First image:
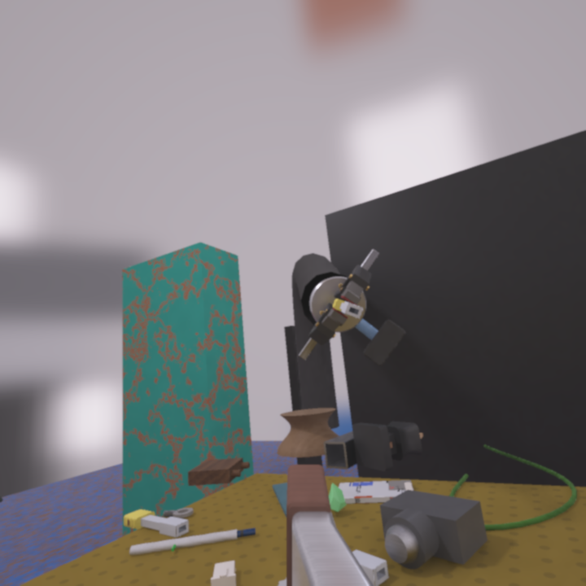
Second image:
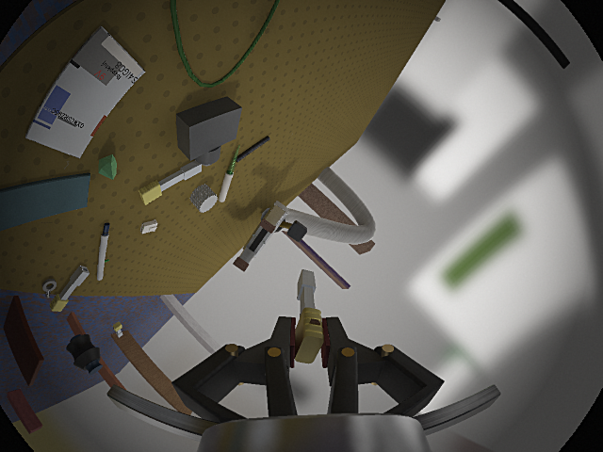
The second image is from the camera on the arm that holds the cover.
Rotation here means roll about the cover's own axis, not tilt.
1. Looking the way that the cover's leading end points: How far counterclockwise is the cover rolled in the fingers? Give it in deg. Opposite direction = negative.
-14.6
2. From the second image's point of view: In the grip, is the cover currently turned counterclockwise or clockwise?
Clockwise
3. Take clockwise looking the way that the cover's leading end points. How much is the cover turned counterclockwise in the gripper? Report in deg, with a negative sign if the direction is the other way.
-14.6
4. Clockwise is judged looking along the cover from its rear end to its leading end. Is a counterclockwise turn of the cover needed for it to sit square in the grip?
Yes
